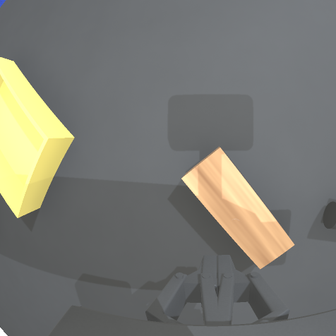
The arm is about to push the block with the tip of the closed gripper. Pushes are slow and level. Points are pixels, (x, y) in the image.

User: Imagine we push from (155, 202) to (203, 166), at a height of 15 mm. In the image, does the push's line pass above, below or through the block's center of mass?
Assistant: Above it

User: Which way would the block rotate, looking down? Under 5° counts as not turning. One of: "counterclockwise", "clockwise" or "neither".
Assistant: clockwise
